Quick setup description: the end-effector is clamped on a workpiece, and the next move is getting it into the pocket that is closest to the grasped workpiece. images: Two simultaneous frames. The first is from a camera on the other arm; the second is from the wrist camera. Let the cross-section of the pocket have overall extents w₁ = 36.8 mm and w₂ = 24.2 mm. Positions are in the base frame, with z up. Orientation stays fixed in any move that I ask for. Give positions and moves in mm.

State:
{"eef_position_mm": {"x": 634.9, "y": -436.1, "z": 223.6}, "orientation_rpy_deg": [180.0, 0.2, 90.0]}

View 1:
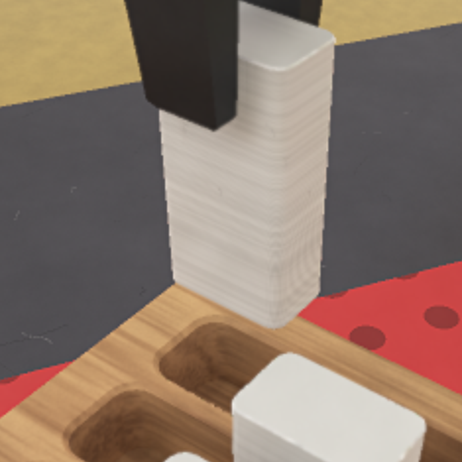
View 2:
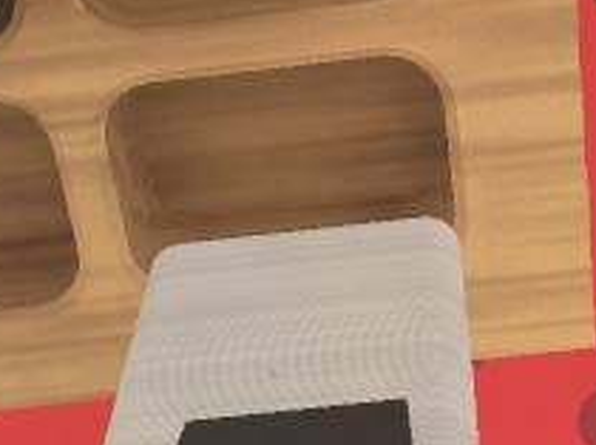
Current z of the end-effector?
223.6 mm
